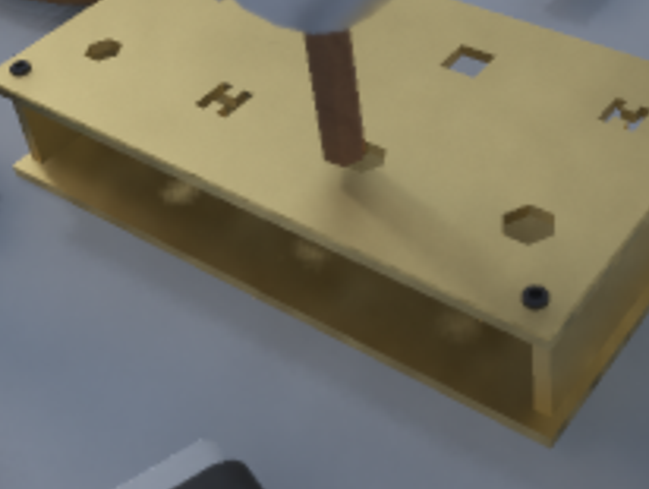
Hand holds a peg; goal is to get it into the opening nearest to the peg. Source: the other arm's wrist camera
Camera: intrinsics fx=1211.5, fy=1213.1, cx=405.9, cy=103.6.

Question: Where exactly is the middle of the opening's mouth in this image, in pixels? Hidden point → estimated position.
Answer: (364, 157)
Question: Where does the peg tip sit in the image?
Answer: (345, 154)
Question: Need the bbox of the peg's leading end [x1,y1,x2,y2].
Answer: [324, 140, 365, 168]
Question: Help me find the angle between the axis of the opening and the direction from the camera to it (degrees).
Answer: 50.3°
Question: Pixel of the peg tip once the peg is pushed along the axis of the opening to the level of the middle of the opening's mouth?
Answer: (347, 168)
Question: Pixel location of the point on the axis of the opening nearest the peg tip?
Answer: (362, 142)
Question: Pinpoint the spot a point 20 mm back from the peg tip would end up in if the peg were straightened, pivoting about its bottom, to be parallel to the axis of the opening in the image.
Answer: (330, 54)
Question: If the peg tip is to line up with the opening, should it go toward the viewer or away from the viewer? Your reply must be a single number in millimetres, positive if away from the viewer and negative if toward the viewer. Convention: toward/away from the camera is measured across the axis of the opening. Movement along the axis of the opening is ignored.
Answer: 2
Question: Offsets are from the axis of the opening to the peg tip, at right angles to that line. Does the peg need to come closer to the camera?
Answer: No.
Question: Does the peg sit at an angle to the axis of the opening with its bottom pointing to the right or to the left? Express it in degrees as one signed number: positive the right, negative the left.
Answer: 0.0
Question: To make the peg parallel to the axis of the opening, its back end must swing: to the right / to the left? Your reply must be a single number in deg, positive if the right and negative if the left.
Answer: 0.0
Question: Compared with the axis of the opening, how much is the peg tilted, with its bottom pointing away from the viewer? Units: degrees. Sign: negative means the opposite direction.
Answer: 0.0
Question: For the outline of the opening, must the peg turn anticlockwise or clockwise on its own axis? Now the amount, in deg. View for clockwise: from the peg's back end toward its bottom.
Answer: clockwise, 3.9°
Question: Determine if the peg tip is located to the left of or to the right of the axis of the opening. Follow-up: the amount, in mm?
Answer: left, 3 mm
